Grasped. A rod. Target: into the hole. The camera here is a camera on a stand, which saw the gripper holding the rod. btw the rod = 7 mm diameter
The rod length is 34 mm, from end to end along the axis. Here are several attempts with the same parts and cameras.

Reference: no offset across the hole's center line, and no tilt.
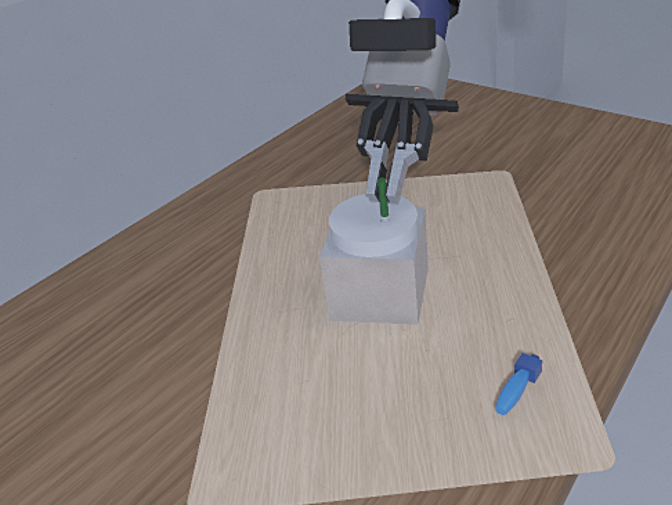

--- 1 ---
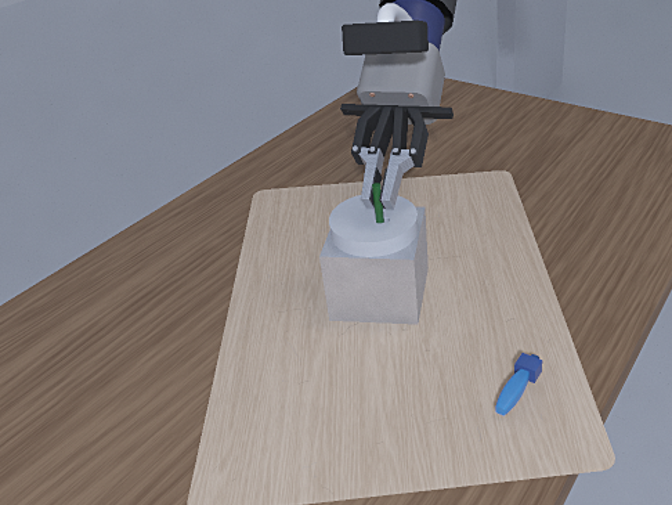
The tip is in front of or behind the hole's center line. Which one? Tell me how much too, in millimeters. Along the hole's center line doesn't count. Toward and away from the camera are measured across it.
in front, 6.4 mm

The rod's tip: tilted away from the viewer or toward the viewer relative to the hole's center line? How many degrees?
toward, 4 degrees
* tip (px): (380, 221)
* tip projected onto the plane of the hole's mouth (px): (380, 224)

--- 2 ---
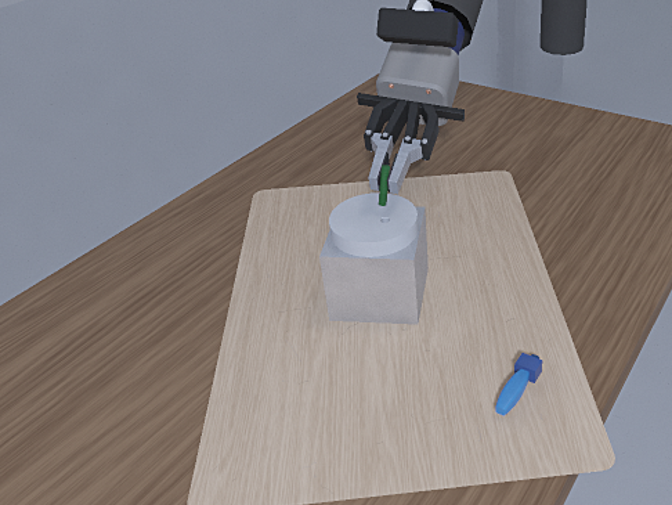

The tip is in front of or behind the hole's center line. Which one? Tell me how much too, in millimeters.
behind, 10.0 mm

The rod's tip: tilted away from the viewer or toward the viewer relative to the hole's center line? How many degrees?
toward, 11 degrees
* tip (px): (382, 204)
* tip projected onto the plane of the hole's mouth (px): (383, 213)

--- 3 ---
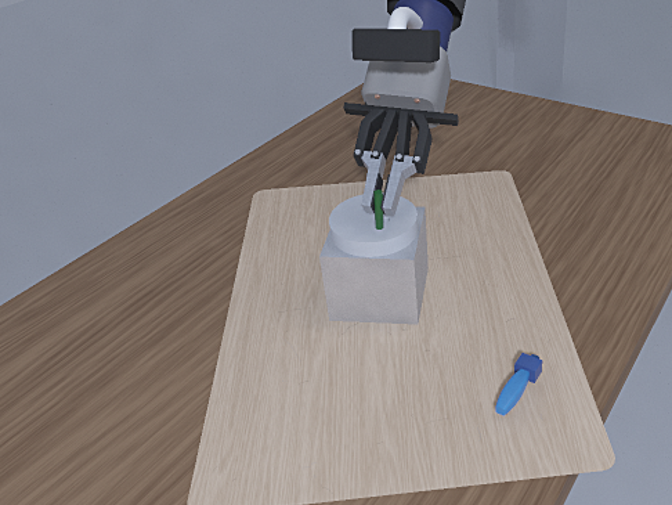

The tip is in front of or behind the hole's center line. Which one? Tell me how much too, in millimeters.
in front, 14.5 mm

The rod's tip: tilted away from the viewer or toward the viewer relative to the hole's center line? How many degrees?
0 degrees
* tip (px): (379, 227)
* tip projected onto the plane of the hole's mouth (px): (379, 230)

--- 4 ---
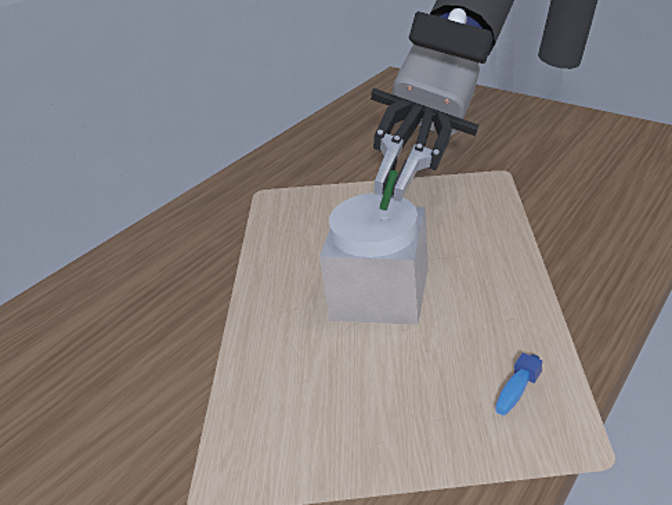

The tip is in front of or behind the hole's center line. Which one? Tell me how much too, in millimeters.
in front, 1.6 mm

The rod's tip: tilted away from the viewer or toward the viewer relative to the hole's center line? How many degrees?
toward, 8 degrees
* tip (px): (383, 208)
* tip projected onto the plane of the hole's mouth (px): (384, 220)

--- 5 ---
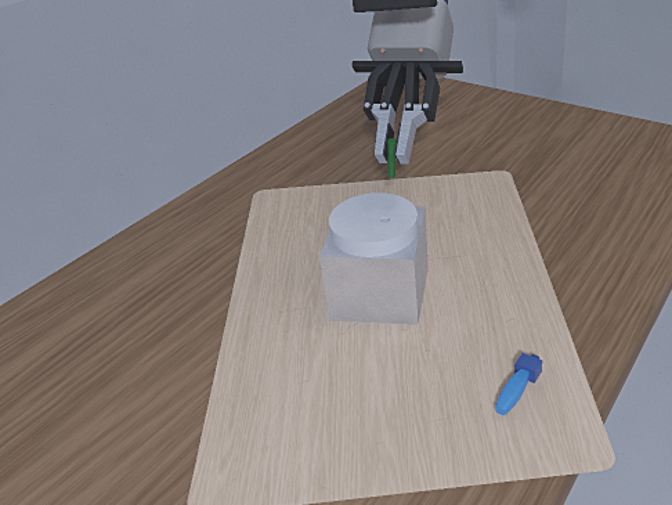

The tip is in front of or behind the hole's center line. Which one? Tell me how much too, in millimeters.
behind, 26.0 mm

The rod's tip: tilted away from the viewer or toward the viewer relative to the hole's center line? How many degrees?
away, 2 degrees
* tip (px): (391, 175)
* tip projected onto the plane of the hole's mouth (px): (393, 202)

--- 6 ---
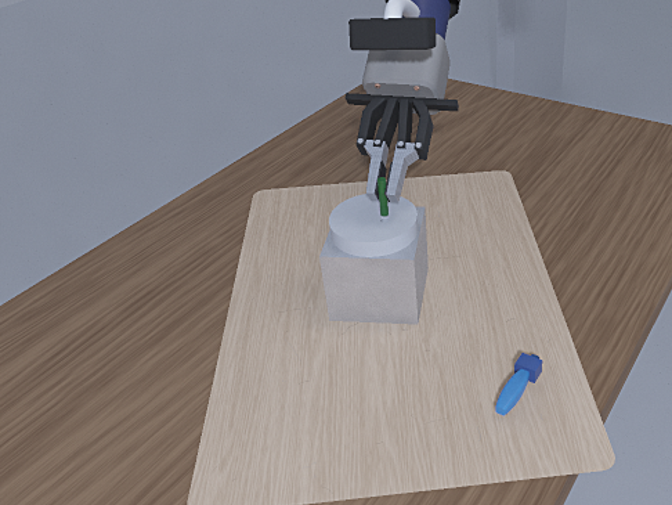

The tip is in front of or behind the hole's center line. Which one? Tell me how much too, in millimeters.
behind, 0.2 mm

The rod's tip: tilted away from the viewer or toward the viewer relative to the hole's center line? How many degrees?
0 degrees
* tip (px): (384, 214)
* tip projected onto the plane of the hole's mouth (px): (385, 219)
